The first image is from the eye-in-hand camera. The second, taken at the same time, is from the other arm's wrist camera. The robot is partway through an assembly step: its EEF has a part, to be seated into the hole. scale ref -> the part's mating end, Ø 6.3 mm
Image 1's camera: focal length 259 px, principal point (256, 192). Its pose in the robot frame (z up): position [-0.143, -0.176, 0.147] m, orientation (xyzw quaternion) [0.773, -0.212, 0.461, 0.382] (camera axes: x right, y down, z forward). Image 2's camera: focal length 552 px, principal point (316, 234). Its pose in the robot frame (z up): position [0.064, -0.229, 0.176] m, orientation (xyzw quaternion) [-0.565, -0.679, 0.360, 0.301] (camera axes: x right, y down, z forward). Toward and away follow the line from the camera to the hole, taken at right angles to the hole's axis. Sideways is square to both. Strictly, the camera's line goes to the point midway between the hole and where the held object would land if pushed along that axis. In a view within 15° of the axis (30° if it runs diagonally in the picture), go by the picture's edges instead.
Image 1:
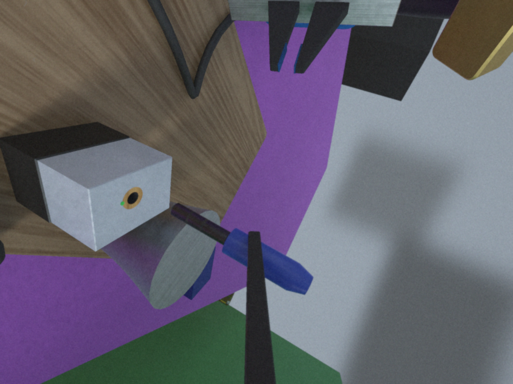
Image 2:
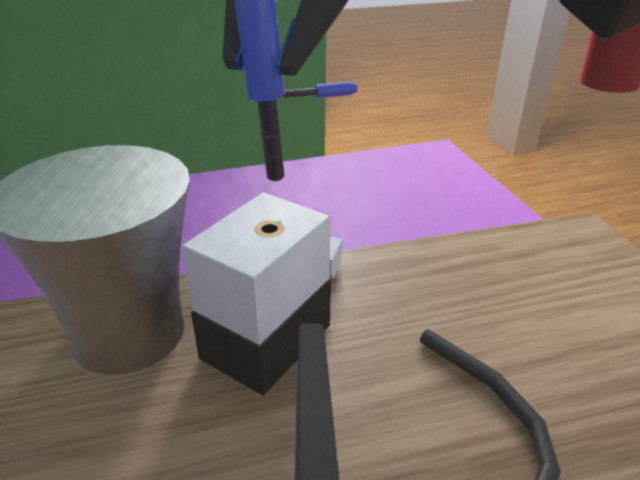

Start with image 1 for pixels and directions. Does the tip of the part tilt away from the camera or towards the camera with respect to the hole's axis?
towards

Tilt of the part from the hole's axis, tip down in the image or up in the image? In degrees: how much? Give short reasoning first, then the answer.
Tip at (173, 208)
50 mm back along its center line: (271, 264)
If it were straight, that would be at (272, 259)
The difference has a component of 4.2 px down in the image
At about 2.54 px/mm, that's 4.2 / 2.54 = 1.7 mm
Its back end leans asin(1.7 / 50) = 2° that way, so its tip points up in the image
=> up, 2°

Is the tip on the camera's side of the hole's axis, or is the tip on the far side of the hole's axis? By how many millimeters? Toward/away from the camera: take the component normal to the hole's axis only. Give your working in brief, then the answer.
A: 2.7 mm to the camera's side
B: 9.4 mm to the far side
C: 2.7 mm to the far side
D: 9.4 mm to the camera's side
Image 1: tip at (173, 208), hole at (132, 198)
Image 2: tip at (276, 178), hole at (269, 228)
Let g be the gap along the axis, d the offset away from image 1's camera, and s the offset downward in image 1
s ≈ -4.8 mm
In image 1 it looks 16.8 mm out along the axis: 0.78 g + 0.62 d + 0.01 s = 16.8
In image 2 it looks 3.2 mm across the axis (right is positive): -1.0 d - 0.1 s = 3.2
Solving: g = 23.8 mm, d = -2.7 mm
=> A

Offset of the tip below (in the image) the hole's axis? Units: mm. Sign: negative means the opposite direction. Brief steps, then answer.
Tip at (173, 208), hole at (132, 198)
Gap along the axis ≈ 23.7 mm
Pushed straight in, it lands at (135, 187)
Its miss has a component of 10.2 px up in the image
Scale that way ≈ 2.14 px/mm
Offset = 10.2 / 2.14 = 4.8 mm
=> -4.8

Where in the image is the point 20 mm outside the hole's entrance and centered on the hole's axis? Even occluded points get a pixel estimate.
(164, 215)

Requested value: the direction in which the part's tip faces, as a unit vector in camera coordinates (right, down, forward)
[-0.87, -0.44, 0.23]

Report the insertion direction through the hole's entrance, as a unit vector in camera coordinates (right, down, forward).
[-0.87, -0.39, 0.28]

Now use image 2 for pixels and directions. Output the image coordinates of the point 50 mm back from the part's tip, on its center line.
(258, 29)

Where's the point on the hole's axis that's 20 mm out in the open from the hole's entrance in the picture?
(266, 182)

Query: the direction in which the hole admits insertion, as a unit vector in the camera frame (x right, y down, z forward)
[0.00, 0.83, 0.56]

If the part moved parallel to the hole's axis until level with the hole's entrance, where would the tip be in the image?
(278, 234)

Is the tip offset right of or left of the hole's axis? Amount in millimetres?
right, 3.3 mm

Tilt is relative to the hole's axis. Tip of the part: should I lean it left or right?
Left.

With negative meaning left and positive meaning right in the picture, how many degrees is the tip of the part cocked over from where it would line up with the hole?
4°
